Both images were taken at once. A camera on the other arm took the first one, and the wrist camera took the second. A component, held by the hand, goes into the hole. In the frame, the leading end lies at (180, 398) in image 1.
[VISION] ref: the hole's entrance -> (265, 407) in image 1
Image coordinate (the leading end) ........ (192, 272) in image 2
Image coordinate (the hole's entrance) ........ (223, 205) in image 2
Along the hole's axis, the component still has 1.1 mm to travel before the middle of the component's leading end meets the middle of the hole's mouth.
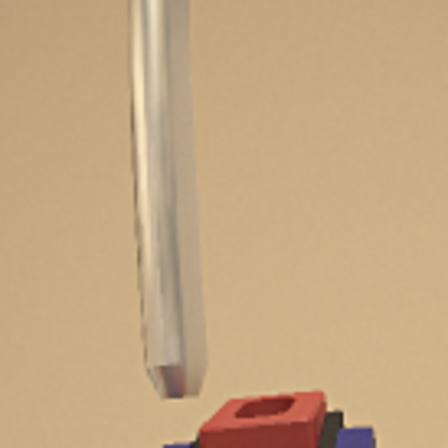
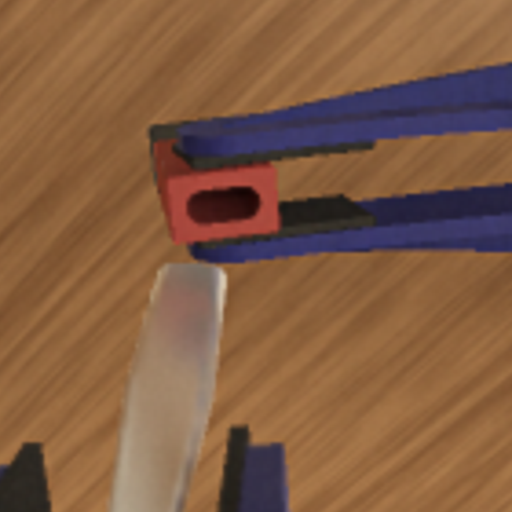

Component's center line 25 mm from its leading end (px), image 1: (166, 200)
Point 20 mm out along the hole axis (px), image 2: (237, 233)
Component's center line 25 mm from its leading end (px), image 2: (183, 317)
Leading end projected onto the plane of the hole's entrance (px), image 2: (192, 270)
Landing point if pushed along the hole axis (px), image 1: (181, 407)
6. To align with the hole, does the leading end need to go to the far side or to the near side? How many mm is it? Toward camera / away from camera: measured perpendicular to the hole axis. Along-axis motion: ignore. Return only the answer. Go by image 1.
9 mm to the near side
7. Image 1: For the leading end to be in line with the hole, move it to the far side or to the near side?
Near side
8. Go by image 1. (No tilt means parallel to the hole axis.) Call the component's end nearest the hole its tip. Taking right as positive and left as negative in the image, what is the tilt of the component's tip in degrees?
-2.3°
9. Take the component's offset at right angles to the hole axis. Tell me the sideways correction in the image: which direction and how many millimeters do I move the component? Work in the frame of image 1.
Right, 10 mm
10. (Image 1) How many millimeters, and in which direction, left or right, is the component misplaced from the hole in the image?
10 mm, left
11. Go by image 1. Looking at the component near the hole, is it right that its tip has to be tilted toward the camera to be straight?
No
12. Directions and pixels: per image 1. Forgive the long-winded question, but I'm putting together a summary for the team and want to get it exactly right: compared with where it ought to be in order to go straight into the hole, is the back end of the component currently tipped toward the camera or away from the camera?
Away
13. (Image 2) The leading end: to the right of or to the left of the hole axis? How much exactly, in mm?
10 mm left
